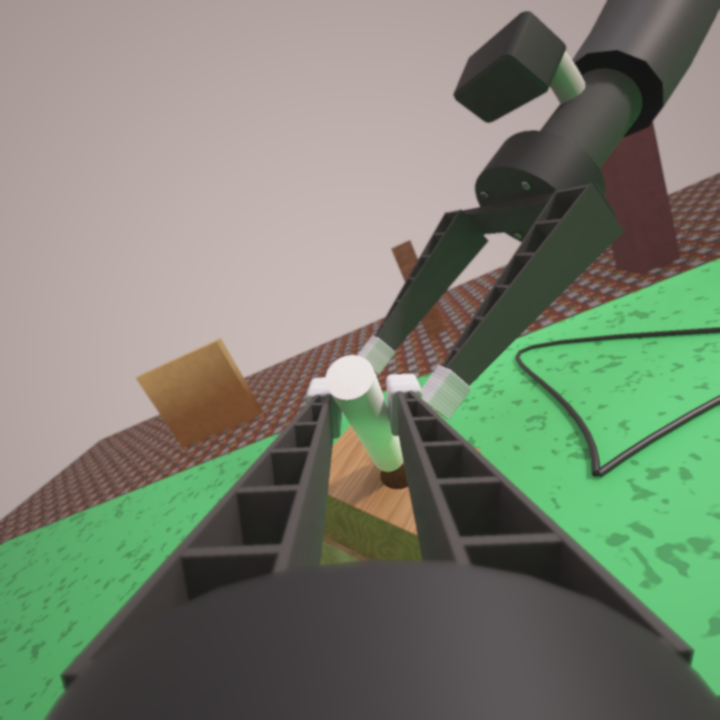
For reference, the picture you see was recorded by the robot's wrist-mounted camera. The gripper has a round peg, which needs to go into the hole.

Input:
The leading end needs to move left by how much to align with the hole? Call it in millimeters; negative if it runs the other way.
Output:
-4
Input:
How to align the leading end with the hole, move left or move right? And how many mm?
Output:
4 mm right
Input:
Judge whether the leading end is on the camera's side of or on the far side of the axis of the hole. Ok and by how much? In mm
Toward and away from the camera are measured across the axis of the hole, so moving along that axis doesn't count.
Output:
1 mm to the far side
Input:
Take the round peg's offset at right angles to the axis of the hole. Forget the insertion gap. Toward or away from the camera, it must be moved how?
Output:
Toward the camera
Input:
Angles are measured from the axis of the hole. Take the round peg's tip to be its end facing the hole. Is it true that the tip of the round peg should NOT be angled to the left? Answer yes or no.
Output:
no
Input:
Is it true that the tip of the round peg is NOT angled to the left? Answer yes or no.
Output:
yes
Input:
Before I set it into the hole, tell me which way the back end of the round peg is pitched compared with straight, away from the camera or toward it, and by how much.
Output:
Toward the camera by 28°
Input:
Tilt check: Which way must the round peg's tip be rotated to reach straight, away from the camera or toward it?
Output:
The tip must be rotated 28° toward the camera.
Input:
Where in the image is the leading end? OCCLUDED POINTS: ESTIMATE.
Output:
(388, 455)
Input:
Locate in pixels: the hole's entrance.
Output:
(396, 476)
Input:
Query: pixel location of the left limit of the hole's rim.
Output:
(379, 475)
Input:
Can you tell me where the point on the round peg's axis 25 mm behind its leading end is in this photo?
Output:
(379, 437)
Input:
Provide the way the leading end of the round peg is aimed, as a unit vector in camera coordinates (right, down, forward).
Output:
[0.21, 0.50, 0.84]
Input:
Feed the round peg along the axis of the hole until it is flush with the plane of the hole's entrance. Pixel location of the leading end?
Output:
(388, 473)
